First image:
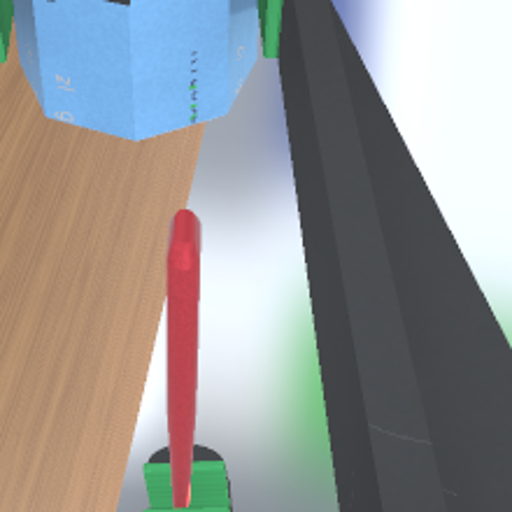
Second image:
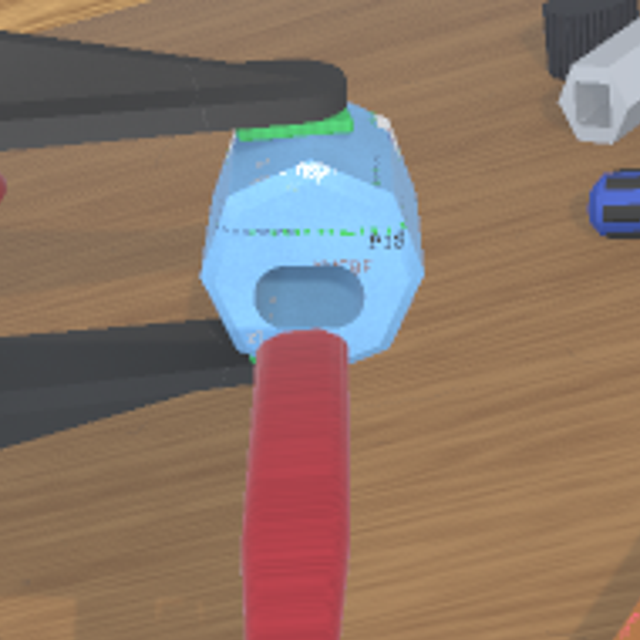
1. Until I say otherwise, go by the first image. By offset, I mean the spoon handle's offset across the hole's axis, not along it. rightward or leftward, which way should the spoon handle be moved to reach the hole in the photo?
leftward
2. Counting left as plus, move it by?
10 mm
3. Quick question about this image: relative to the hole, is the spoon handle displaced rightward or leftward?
It's displaced rightward.
